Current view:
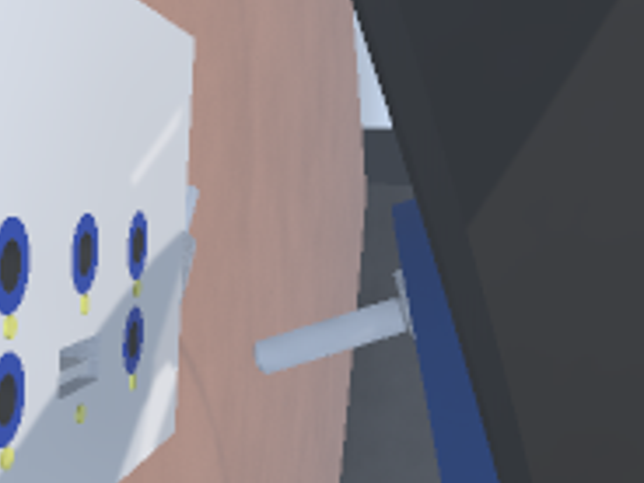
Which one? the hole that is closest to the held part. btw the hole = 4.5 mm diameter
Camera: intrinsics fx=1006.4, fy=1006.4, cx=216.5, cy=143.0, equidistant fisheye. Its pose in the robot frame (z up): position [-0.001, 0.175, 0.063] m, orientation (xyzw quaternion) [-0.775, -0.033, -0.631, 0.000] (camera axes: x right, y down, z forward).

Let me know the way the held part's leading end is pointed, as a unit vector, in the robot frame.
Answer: [-0.03, -0.36, -0.93]

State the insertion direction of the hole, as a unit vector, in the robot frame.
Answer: [0.00, 0.00, -1.00]

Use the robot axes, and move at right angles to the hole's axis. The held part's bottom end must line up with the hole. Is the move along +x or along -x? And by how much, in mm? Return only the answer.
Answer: 0.8 mm -x

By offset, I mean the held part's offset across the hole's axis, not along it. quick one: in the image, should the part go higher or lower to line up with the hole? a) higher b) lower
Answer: a

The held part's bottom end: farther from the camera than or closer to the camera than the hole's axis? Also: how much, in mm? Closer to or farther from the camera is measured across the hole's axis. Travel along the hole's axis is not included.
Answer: 1.0 mm farther

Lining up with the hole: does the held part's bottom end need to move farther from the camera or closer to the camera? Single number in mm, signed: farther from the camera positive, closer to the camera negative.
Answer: -1.0

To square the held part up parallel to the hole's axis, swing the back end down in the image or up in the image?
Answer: Down

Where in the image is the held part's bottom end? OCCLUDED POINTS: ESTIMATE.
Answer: (256, 359)

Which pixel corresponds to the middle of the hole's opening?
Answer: (133, 339)

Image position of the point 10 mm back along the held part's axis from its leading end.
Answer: (339, 333)

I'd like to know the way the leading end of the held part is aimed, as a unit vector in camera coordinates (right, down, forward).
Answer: [-0.94, 0.32, 0.14]

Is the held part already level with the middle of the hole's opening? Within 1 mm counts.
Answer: No

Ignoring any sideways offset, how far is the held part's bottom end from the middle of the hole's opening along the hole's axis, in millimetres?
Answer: 14.7 mm

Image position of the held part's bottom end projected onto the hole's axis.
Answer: (256, 350)

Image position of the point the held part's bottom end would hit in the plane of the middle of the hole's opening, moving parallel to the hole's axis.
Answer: (134, 348)

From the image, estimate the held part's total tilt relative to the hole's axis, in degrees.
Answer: 21
